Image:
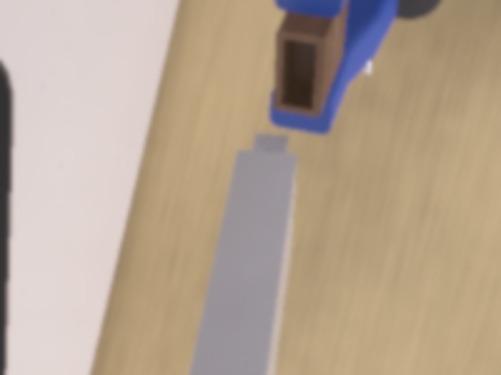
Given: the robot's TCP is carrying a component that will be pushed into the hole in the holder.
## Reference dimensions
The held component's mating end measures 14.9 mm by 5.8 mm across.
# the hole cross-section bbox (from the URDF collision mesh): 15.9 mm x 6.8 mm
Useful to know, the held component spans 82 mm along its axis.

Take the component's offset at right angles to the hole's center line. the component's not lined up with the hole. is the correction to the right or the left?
to the left

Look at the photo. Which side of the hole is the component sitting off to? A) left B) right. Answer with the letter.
B

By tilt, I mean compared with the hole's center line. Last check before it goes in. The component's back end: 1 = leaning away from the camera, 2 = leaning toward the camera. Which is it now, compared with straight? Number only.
2

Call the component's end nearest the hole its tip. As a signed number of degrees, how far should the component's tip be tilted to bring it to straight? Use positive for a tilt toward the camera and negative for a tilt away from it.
+6°

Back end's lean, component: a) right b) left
a
